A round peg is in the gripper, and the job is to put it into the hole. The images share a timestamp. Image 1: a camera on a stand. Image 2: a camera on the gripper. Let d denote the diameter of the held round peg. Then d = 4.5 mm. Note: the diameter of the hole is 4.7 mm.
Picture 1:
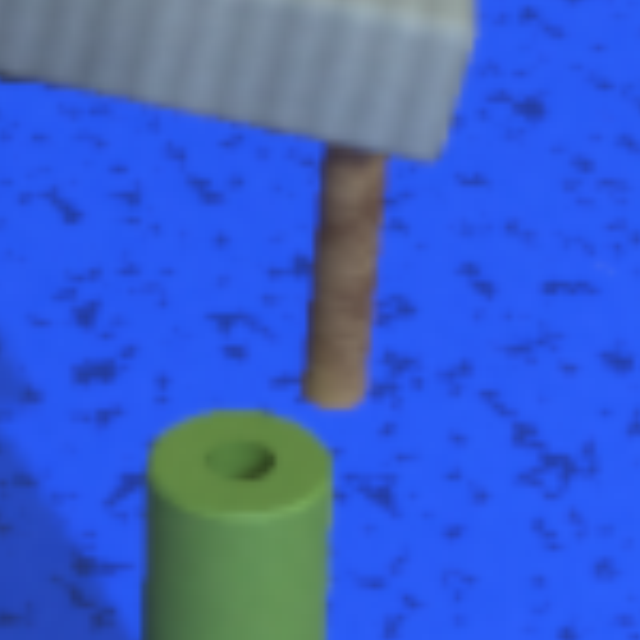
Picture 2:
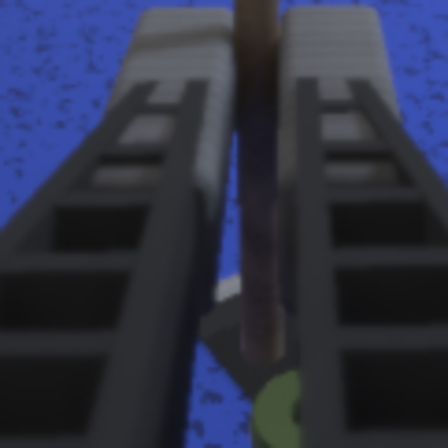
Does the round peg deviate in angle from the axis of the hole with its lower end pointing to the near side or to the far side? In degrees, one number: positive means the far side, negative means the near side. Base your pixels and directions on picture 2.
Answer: -2

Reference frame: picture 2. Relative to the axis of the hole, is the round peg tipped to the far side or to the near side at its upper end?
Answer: far side

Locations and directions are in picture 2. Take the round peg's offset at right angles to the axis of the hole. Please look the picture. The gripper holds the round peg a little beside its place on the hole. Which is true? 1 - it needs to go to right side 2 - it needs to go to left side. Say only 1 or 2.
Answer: 1

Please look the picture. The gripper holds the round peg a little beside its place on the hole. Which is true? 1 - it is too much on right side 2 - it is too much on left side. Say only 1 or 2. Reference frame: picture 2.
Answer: 2

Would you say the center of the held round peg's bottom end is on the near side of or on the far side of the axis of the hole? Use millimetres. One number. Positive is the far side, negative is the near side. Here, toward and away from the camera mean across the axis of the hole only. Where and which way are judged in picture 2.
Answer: 6.1
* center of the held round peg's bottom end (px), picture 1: x=333, y=391
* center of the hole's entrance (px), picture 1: x=240, y=460
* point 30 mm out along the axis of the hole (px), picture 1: x=254, y=87
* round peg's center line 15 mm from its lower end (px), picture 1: x=350, y=209
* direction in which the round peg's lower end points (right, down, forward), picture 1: [-0.07, 0.84, 0.54]
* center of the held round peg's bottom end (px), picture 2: x=262, y=350
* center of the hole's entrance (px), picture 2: x=313, y=411
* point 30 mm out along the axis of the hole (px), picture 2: x=312, y=165
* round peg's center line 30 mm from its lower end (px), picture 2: x=258, y=101
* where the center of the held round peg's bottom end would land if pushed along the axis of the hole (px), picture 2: x=263, y=368
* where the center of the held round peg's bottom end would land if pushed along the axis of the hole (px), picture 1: x=331, y=420
